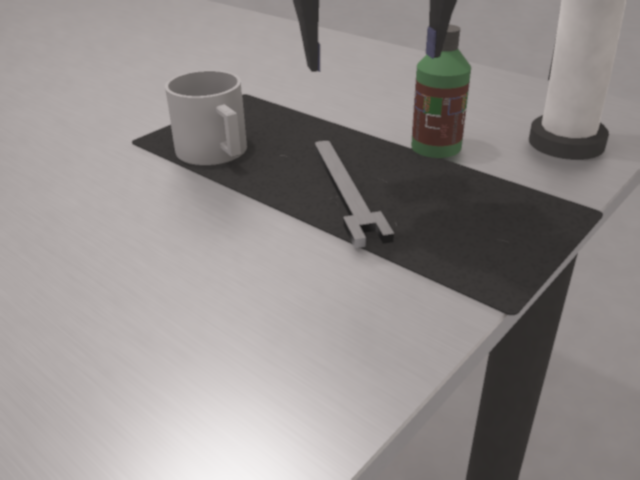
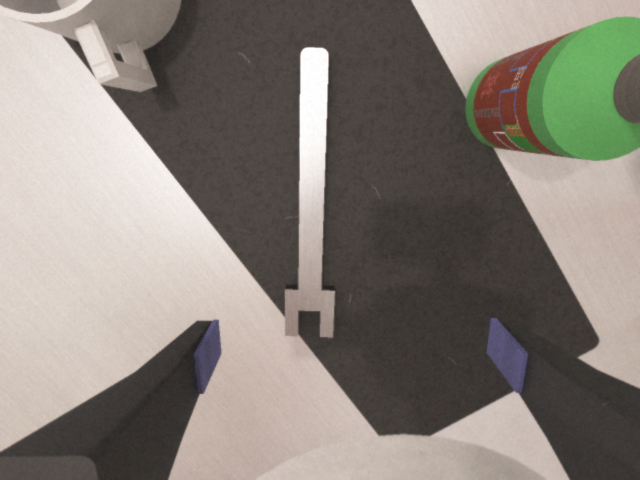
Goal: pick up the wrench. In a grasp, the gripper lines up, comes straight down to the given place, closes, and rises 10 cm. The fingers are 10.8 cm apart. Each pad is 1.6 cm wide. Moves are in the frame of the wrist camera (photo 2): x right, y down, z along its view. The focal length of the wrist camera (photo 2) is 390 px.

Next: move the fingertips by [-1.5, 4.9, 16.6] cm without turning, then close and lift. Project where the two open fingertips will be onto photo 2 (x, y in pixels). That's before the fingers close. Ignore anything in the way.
[253, 346] and [383, 345]

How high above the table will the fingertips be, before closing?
0.2 cm

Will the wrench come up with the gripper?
No.
